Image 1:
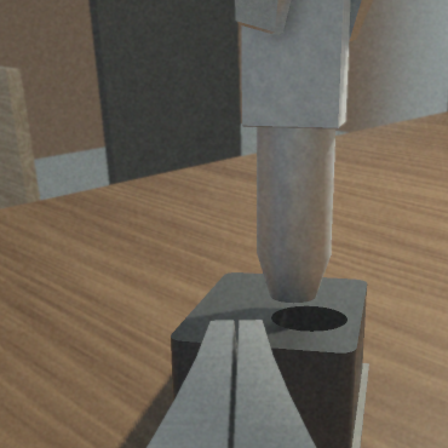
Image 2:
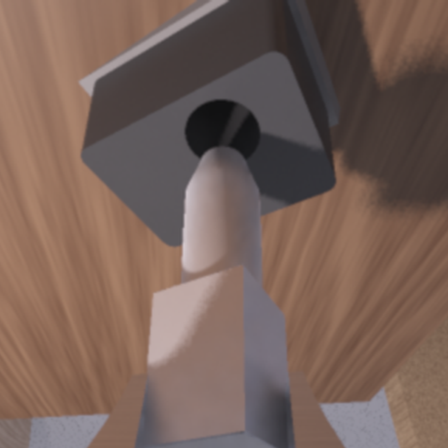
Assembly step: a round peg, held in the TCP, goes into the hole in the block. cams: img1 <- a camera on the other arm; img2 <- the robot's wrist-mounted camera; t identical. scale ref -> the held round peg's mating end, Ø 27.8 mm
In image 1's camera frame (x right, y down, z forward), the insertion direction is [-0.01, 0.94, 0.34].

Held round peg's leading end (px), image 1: [292, 295]
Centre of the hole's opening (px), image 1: [309, 318]
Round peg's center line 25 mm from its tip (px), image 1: [294, 231]
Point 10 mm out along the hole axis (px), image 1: [310, 292]
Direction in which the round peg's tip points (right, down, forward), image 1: [-0.01, 0.94, 0.34]
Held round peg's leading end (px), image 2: [223, 166]
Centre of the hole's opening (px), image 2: [222, 135]
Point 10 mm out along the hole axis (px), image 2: [222, 154]
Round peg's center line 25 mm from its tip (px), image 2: [222, 215]
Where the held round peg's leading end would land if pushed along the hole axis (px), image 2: [223, 152]
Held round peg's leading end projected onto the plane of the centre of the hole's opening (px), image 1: [292, 313]

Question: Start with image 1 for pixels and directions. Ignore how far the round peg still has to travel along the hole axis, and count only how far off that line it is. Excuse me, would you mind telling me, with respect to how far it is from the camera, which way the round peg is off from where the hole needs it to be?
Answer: Too far from the camera

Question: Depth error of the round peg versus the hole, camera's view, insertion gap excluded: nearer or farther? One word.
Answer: farther

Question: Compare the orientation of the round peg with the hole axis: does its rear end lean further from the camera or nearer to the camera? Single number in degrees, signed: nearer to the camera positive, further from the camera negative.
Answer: 0.0

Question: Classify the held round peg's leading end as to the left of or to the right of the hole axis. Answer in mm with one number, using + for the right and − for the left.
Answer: -6

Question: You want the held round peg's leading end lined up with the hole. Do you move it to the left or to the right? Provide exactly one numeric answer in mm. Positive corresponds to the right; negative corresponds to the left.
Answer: 6

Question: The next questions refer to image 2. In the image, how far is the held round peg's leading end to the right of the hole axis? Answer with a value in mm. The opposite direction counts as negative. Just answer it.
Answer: 0

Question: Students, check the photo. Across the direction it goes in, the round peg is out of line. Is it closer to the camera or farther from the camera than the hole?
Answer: Farther
